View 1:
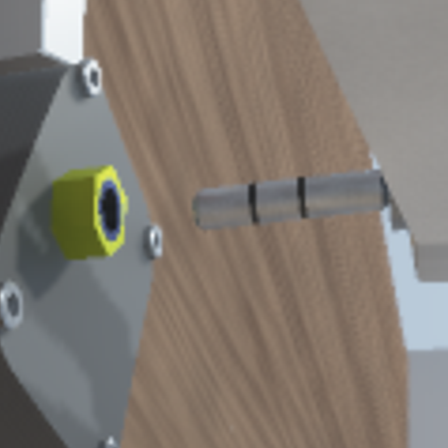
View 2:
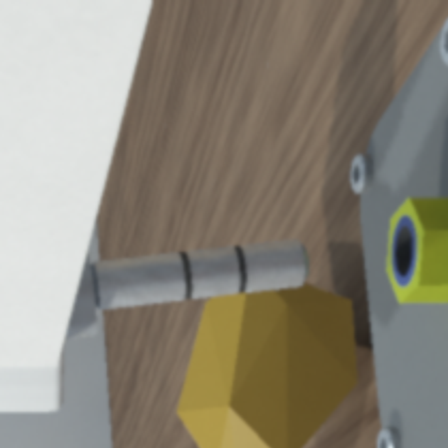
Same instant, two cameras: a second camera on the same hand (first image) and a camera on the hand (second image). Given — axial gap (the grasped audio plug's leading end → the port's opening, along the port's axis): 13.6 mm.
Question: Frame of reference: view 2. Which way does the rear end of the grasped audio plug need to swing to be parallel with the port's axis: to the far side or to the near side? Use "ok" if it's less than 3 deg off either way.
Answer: ok

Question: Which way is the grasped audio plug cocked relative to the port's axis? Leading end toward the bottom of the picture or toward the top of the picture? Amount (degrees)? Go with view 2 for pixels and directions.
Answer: up, 5 deg

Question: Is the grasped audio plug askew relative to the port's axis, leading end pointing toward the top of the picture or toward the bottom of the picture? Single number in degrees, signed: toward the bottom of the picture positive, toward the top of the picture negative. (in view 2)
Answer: -5

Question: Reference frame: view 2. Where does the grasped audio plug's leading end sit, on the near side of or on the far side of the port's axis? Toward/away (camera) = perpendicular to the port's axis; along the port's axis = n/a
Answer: far side

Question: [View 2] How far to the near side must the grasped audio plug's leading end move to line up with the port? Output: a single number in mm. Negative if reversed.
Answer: 2.1
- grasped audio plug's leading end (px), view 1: (195, 211)
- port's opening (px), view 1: (110, 210)
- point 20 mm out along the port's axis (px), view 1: (231, 198)
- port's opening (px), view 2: (404, 251)
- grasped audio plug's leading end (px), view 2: (304, 261)
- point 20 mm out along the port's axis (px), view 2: (263, 253)
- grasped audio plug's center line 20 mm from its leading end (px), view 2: (162, 278)
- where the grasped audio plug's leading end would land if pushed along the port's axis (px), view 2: (398, 260)
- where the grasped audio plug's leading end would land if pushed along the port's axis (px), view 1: (115, 219)

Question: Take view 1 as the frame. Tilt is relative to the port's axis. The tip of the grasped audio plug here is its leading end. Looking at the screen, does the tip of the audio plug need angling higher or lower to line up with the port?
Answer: Higher

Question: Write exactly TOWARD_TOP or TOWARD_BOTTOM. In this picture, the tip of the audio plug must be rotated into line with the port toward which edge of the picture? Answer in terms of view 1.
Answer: TOWARD_TOP
